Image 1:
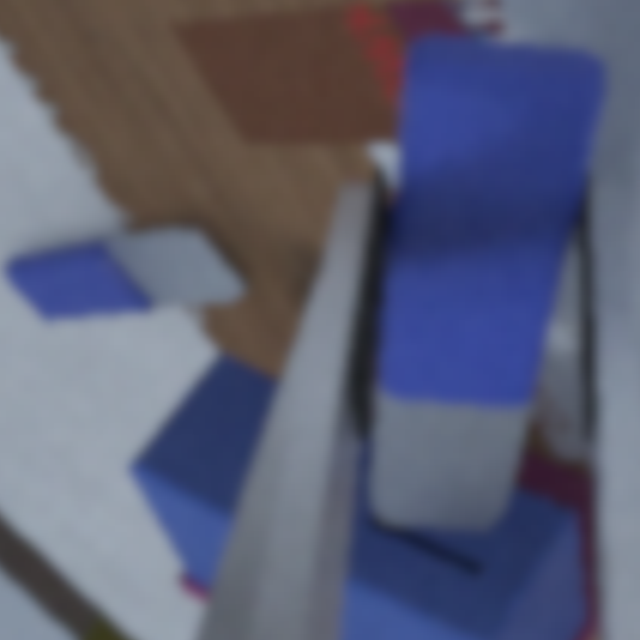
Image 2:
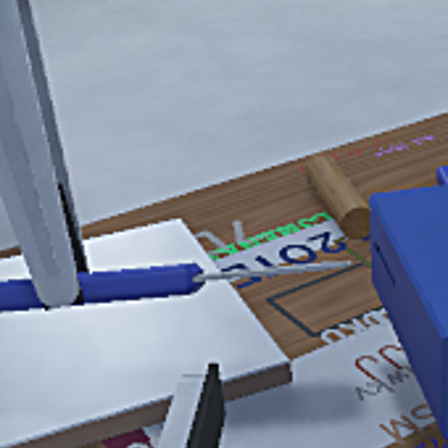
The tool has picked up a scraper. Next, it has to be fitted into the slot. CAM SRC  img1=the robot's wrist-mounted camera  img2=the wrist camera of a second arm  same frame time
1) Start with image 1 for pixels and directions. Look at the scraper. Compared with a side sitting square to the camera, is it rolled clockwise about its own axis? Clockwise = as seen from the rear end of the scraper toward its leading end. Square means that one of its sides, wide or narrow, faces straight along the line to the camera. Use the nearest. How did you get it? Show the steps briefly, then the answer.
Across its leading end, its midline runs from [383, 521] to [486, 528]
Square to the camera, that would run from [383, 516] to [485, 532]
So it's rolled about 5° counterclockwise
Answer: No
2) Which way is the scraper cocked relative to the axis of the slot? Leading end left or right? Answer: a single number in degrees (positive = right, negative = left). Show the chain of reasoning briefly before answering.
Leading end at [434, 525]
50 mm back along its center line: [462, 347]
If it were straight, that would be at [386, 334]
The difference has a component of 70.0 px right
At about 7.84 px/mm, that's 70.0 / 7.84 = 8.9 mm
Its rear end leans asin(8.9 / 50) = 10° that way, so its leading end points left
Answer: -10
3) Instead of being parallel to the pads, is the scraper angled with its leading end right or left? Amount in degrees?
8° left
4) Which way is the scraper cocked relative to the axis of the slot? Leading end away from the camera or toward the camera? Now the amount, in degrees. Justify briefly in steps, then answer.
Leading end at [434, 525]
50 mm back along its center line: [462, 347]
If it were straight, that would be at [386, 334]
The difference has a component of 26.6 px toward the camera
At about 6.23 px/mm, that's 26.6 / 6.23 = 4.3 mm
Its rear end leans asin(4.3 / 50) = 5° that way, so its leading end points away from the camera
Answer: 5° away
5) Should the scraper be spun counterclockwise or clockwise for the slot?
Clockwise
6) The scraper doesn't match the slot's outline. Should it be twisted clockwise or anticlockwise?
clockwise
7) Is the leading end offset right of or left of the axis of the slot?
Right
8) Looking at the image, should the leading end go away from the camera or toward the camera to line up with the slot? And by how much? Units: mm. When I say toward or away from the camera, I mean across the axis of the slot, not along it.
1.9 mm away
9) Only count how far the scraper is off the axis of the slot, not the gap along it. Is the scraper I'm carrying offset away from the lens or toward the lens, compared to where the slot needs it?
It's offset toward the lens.
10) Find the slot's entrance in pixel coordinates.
[425, 544]
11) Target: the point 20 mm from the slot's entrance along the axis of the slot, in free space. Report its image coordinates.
[407, 482]
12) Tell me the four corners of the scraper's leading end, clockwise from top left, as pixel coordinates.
[383, 519], [486, 526], [485, 530], [383, 522]
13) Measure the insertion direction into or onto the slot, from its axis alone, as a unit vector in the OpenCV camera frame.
[0.05, 0.71, 0.70]
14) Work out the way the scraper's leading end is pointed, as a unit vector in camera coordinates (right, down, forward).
[-0.14, 0.68, 0.72]
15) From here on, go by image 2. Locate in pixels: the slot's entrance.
[385, 263]
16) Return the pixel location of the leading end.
[351, 263]
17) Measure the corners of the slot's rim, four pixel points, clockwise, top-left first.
[375, 241], [394, 280], [395, 287], [376, 248]
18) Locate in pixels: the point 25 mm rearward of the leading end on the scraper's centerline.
[258, 272]
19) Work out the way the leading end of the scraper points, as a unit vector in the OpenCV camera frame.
[0.99, -0.10, 0.05]
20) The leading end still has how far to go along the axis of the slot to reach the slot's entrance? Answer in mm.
8.7 mm
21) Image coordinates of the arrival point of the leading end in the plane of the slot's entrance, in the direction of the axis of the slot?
[382, 259]
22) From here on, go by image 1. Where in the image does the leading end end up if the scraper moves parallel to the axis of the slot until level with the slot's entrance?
[441, 550]
